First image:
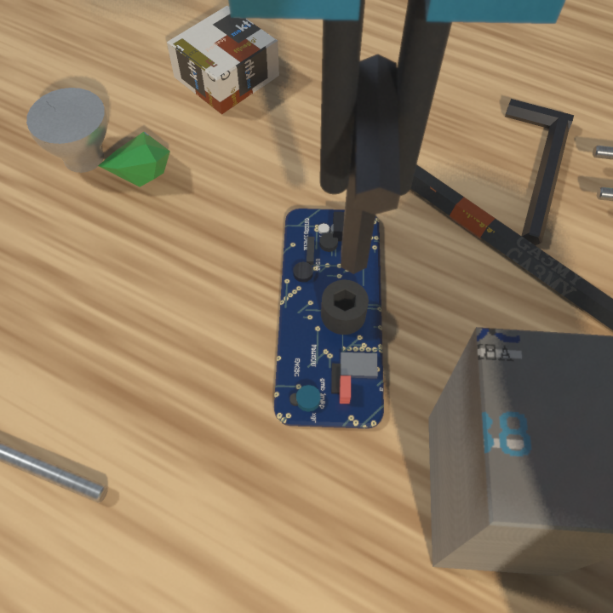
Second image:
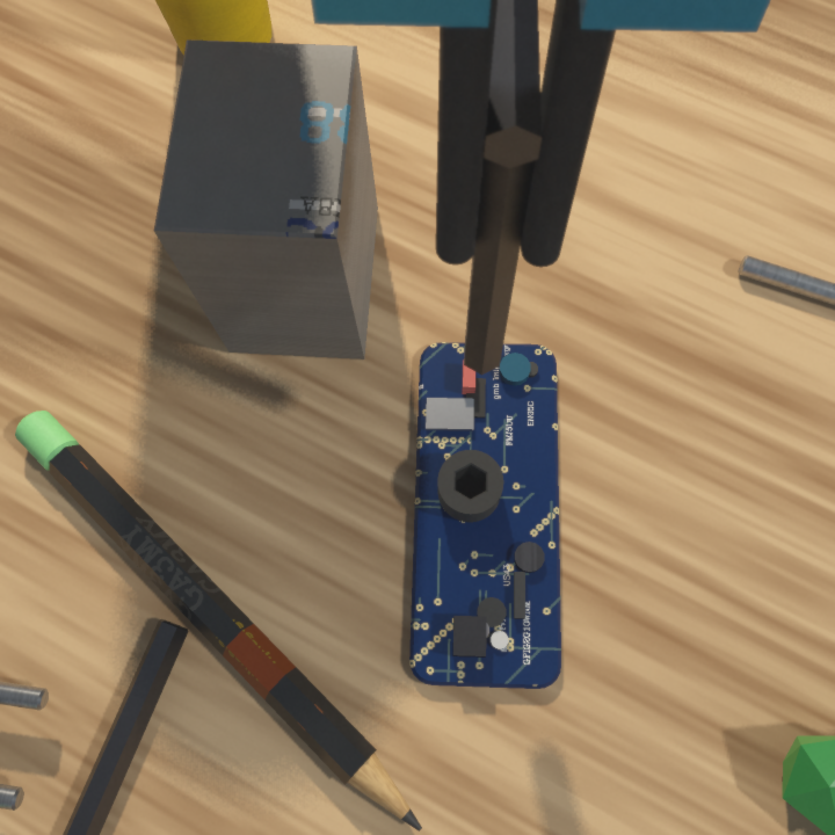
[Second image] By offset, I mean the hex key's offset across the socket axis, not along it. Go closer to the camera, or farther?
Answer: Closer.
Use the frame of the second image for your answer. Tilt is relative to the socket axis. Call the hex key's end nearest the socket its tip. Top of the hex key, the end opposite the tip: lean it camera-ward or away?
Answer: Camera-ward
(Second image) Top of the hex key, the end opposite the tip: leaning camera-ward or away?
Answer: Away
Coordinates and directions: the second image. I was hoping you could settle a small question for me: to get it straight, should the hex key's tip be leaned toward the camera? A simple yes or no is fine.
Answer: No
